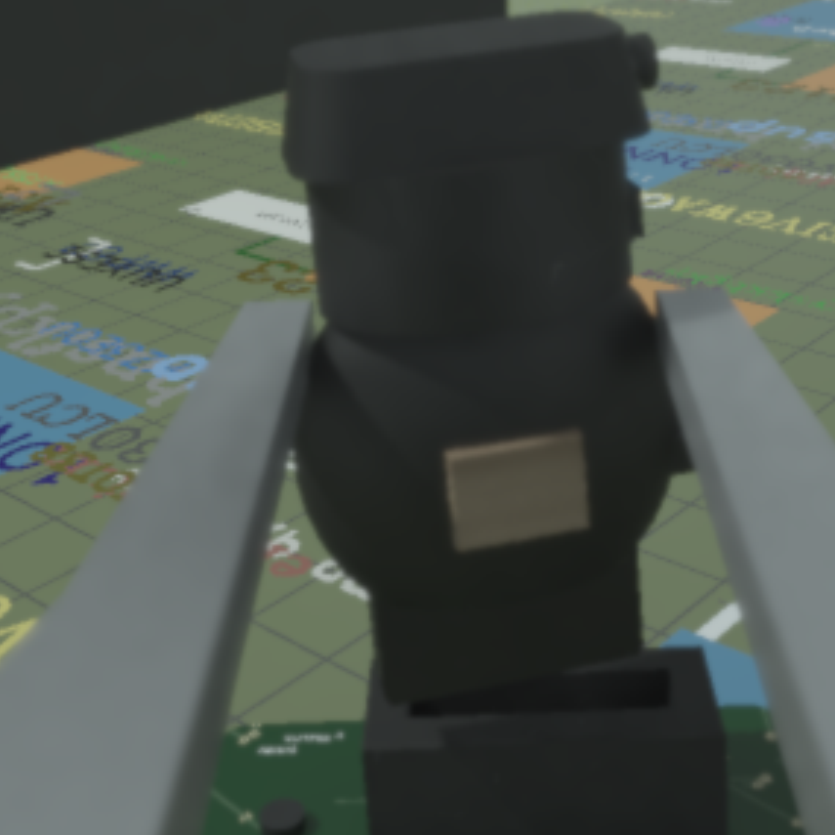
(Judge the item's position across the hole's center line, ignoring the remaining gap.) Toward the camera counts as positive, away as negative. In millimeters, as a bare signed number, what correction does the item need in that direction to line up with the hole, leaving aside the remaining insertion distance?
-5.7
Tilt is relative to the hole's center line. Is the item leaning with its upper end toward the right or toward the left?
Its upper end is leaning toward the left.
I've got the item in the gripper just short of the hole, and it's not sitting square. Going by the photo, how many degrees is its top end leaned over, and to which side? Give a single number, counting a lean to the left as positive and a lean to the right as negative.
2°
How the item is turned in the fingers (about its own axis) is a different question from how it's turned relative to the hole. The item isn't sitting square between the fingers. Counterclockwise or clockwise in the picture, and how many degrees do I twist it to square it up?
Clockwise, 13°
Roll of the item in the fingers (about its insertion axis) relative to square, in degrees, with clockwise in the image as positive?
-13°
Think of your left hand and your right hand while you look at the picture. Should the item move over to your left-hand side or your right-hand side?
It should move over to the right-hand side.
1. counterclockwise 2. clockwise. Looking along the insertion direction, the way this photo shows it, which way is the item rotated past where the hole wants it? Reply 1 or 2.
1
